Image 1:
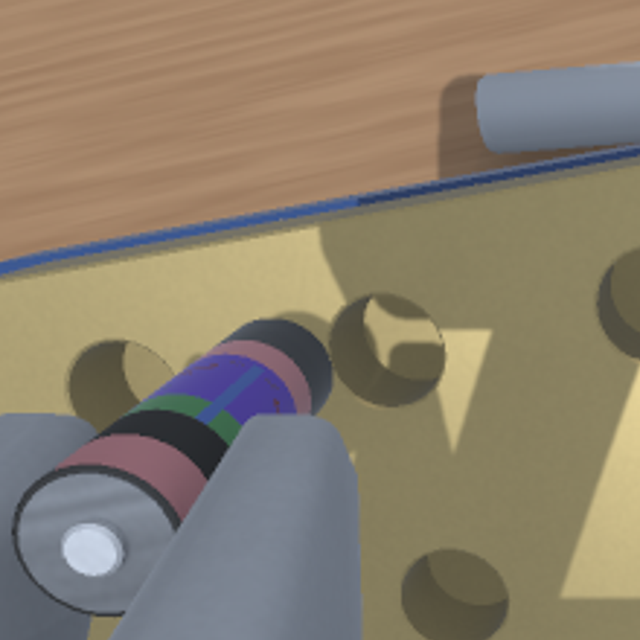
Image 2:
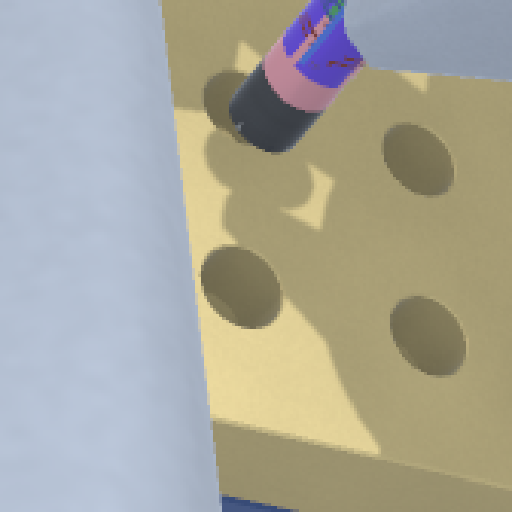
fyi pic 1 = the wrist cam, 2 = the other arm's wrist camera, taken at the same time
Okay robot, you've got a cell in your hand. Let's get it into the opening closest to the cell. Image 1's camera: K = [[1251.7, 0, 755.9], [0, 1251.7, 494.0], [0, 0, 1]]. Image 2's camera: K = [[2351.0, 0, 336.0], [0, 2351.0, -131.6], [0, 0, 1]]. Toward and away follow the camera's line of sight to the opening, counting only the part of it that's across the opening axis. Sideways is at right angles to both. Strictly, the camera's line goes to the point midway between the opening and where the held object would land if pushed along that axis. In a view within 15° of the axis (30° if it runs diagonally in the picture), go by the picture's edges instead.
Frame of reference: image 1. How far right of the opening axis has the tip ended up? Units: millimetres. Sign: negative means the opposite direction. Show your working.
Tip at (278, 371), opening at (385, 352)
Gap along the axis ≈ 8.0 mm
Pushed straight in, it lands at (307, 352)
Its miss has a component of 78.5 px left
Scale that way ≈ 9.79 px/mm
Offset = 78.5 / 9.79 = 8.0 mm
Final answer: -8.0

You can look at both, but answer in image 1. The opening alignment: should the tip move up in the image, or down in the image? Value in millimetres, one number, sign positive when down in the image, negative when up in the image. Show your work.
Tip at (278, 371), opening at (385, 352)
Gap along the axis ≈ 8.0 mm
Pushed straight in, it lands at (307, 352)
Its miss has a component of 0.5 px down in the image
Scale that way ≈ 9.7 px/mm
Offset = 0.5 / 9.7 = 0.1 mm
Final answer: -0.1

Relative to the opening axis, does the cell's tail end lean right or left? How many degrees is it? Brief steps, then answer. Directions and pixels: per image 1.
Tip at (278, 371)
30 mm back along its center line: (172, 472)
If it were straight, that would be at (126, 466)
The difference has a component of 44.1 px right
At about 13.58 px/mm, that's 44.1 / 13.58 = 3.2 mm
Its tail end leans asin(3.2 / 30) = 6° that way, so its tip points left
Final answer: Right, 6°
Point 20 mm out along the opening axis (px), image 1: (319, 402)
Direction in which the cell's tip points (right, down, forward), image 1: [-0.10, -0.34, 0.93]
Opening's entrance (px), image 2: (243, 106)
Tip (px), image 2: (262, 122)
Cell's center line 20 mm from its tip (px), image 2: (339, 30)
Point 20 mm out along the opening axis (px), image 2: (313, 28)
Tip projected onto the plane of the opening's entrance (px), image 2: (234, 152)
